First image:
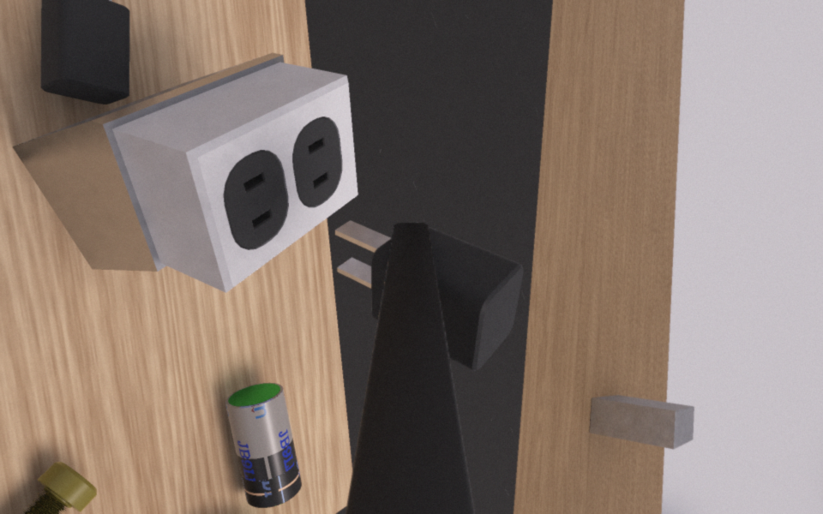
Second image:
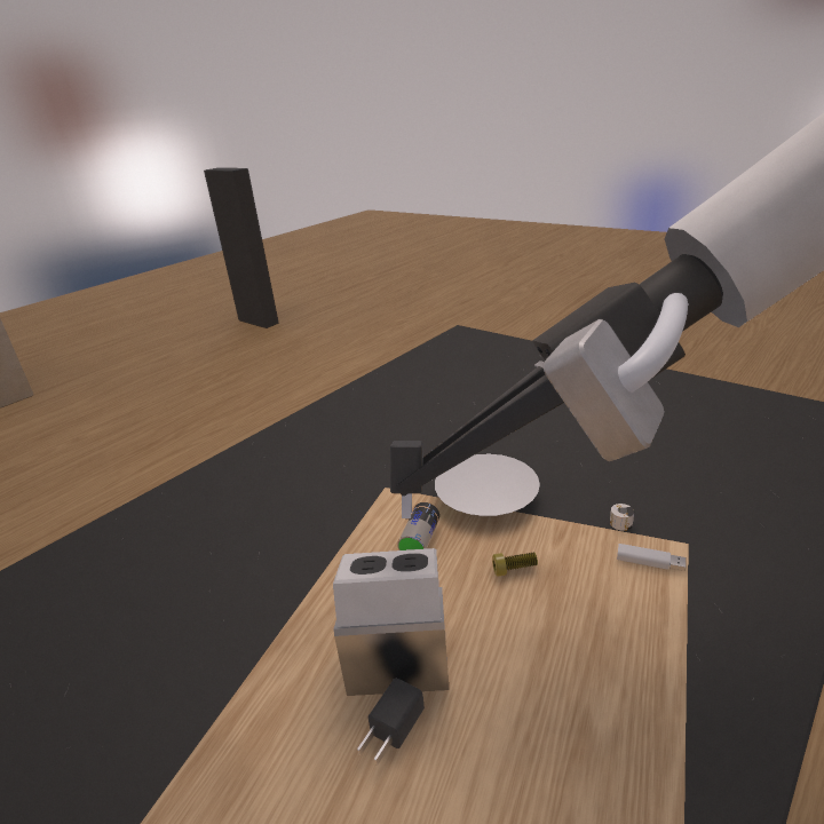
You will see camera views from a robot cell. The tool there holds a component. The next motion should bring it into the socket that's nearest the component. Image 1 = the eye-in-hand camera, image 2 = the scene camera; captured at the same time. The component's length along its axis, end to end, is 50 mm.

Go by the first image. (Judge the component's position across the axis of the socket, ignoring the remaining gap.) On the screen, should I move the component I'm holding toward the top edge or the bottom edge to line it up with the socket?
top

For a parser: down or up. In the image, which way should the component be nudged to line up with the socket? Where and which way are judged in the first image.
up

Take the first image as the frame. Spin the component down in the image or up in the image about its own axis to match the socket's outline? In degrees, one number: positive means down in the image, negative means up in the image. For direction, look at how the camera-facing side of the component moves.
2

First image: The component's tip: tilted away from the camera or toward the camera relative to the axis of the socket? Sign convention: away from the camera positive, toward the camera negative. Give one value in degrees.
2

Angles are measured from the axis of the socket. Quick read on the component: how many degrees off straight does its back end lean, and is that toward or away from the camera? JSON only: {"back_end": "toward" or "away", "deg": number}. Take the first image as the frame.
{"back_end": "toward", "deg": 2}

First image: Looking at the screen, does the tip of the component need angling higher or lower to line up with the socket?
Lower

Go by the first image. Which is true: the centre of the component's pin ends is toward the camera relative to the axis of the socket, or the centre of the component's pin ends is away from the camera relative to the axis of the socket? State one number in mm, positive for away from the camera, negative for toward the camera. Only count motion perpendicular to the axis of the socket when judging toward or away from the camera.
3.5

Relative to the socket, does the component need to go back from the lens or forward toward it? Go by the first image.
Forward toward the lens, 3.5 mm.

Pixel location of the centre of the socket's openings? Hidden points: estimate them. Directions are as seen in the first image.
(258, 201)

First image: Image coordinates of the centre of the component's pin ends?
(342, 246)

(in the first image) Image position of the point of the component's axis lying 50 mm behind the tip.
(499, 318)

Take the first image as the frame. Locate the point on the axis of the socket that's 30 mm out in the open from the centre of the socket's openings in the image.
(338, 228)

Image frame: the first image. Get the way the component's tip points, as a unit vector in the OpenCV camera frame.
[-0.82, -0.36, 0.45]

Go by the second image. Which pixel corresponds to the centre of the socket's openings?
(410, 562)

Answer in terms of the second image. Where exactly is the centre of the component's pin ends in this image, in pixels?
(406, 515)

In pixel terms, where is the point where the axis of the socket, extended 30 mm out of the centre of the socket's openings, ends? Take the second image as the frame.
(406, 519)

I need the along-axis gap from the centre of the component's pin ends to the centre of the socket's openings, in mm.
31.0 mm

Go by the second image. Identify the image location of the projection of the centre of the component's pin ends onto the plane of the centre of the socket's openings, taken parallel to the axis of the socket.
(410, 558)

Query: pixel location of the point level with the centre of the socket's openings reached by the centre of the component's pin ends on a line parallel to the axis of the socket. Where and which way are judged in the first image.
(261, 216)

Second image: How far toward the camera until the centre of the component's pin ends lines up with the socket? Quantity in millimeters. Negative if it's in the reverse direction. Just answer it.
5.4
